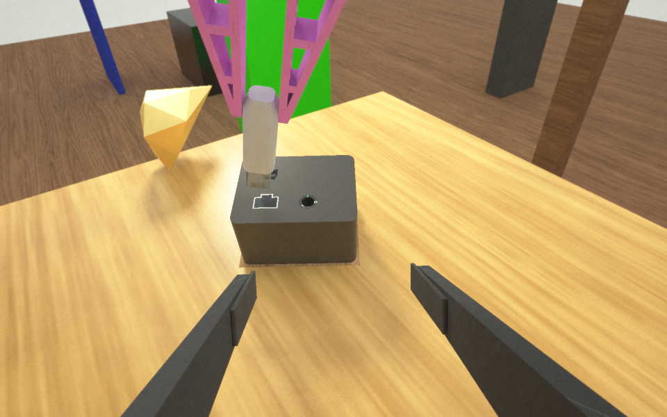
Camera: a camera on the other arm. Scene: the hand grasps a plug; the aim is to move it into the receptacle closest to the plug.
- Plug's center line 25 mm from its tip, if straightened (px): [250, 145]
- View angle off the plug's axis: 40.5°

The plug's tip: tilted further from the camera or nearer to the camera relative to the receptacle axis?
Further

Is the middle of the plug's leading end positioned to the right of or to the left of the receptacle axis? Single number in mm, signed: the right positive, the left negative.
-1.5

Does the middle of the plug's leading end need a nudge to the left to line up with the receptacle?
No

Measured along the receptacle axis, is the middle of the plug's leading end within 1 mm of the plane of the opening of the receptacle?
No
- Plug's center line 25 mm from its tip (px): [259, 148]
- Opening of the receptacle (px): [265, 202]
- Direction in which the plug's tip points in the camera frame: [-0.17, 0.60, 0.78]
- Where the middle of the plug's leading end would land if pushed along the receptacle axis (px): [262, 200]

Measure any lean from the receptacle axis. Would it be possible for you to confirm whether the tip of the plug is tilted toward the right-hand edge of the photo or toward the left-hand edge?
It is tilted toward the left-hand edge.

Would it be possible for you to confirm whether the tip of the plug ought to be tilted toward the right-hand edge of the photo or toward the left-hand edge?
It ought to be tilted toward the right-hand edge.
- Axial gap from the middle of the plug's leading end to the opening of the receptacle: 13.2 mm
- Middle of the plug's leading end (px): [258, 183]
